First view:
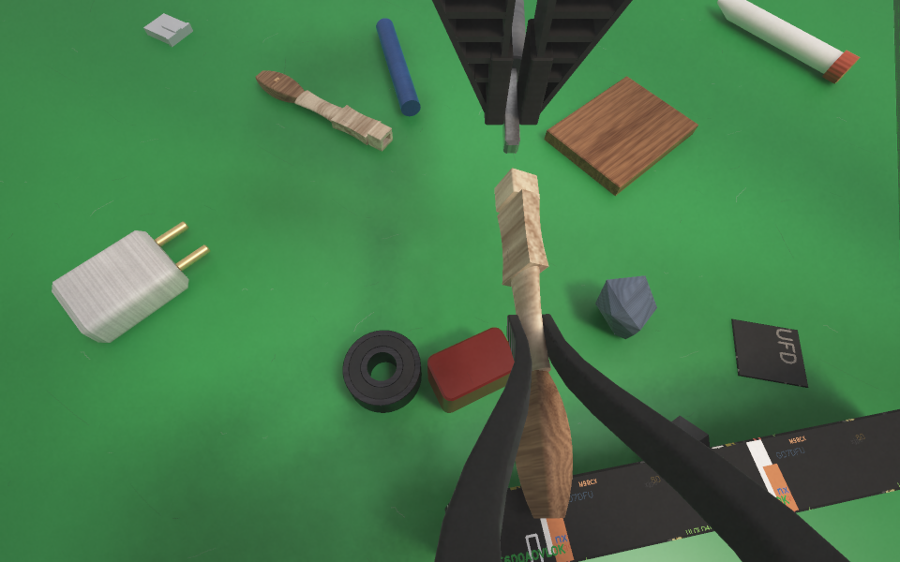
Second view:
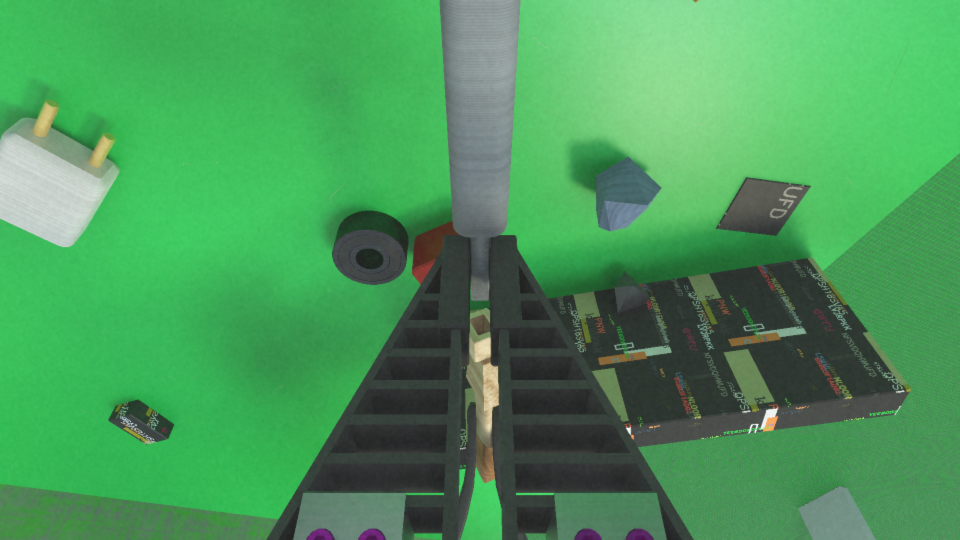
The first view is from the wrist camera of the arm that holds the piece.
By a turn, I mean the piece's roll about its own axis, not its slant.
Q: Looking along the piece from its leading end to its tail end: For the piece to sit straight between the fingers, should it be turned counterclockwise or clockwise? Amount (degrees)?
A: Clockwise, 25 degrees
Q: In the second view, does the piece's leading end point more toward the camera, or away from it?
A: Toward
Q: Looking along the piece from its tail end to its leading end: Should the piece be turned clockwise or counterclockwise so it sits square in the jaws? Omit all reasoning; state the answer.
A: Counterclockwise
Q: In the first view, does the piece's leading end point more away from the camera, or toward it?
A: Away
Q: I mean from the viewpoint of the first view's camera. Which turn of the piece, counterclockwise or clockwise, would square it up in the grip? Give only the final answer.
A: Counterclockwise
